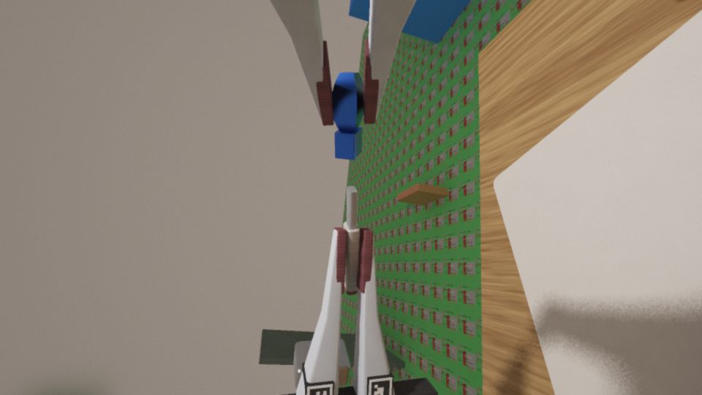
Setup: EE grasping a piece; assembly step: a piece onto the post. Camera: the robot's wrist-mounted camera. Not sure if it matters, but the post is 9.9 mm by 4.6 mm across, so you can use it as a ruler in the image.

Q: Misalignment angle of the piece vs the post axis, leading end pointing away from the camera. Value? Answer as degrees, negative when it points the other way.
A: 2
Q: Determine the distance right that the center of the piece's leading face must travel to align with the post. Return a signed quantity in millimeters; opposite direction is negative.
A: 2
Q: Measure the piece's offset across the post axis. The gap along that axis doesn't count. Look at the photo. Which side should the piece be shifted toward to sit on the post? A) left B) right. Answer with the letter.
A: B
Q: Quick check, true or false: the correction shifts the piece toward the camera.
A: False
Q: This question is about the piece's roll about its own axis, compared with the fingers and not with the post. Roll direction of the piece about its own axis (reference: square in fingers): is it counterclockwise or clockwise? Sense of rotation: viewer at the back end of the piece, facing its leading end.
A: Clockwise
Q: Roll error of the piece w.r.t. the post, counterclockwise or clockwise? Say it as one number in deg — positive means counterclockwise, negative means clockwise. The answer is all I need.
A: -31
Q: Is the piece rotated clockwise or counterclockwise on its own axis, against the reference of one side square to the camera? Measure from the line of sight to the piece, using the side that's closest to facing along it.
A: Clockwise
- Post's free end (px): (352, 189)
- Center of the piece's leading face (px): (348, 154)
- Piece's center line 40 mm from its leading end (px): (349, 76)
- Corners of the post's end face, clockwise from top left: (346, 186), (353, 185), (358, 192), (350, 192)
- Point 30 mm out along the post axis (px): (353, 139)
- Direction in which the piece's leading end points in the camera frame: [-0.01, 0.90, 0.44]
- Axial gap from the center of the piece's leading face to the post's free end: 23 mm
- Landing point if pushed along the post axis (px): (348, 192)
